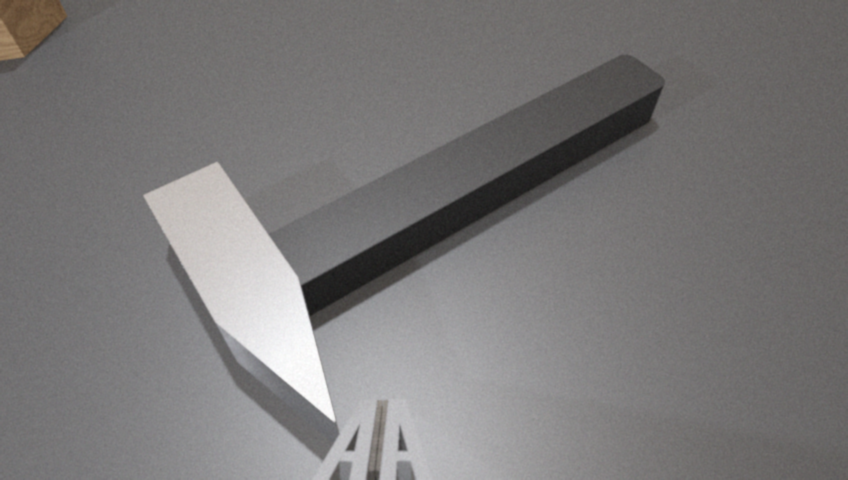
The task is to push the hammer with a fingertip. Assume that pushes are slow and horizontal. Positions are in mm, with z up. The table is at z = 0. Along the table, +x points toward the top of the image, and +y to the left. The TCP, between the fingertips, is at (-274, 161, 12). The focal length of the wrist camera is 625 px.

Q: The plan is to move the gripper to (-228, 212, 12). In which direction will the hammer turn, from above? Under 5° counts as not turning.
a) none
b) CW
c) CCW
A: b

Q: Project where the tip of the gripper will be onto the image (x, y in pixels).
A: (216, 263)

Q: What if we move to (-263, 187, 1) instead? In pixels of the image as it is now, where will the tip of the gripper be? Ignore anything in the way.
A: (295, 388)

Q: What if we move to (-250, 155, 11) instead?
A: (406, 329)

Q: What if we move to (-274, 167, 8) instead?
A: (359, 418)

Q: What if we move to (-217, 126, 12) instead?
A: (504, 232)
